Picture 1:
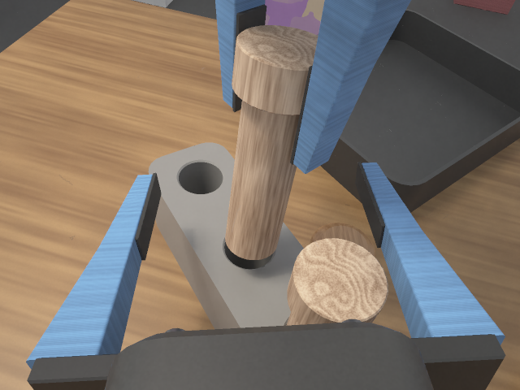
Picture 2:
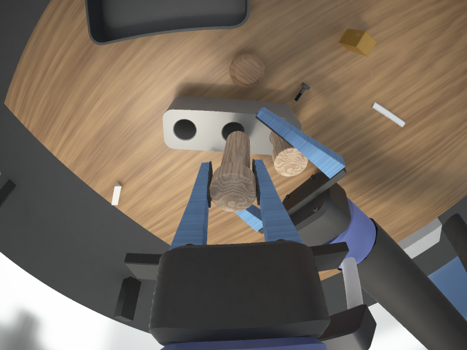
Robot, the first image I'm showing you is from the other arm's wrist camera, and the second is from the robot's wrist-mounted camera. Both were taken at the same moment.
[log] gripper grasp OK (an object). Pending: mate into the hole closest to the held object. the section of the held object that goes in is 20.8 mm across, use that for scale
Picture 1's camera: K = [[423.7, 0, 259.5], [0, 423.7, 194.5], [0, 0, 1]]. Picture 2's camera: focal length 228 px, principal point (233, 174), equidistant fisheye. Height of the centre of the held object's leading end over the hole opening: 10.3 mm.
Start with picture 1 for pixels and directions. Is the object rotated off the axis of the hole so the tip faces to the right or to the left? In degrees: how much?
left, 1.8°

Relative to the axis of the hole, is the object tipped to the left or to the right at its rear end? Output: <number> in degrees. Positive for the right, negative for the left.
1.8

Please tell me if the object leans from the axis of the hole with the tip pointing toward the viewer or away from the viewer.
toward

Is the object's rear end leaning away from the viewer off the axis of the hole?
yes

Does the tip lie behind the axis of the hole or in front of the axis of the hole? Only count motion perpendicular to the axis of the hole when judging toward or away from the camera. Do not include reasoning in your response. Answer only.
in front

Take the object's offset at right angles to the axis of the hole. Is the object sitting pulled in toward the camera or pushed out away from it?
Pulled in toward the camera, 5 mm.
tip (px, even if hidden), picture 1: (250, 242)
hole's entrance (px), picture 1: (249, 246)
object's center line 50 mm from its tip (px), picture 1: (270, 138)
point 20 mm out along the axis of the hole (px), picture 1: (253, 217)
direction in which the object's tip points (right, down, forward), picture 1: [-0.14, 0.74, 0.66]
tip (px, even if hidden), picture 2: (238, 141)
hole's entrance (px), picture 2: (233, 132)
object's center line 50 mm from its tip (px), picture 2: (235, 168)
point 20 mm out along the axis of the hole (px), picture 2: (233, 143)
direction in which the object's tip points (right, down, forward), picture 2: [0.06, -0.51, 0.86]
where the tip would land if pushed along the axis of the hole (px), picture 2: (237, 135)
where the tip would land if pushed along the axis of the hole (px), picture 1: (248, 256)
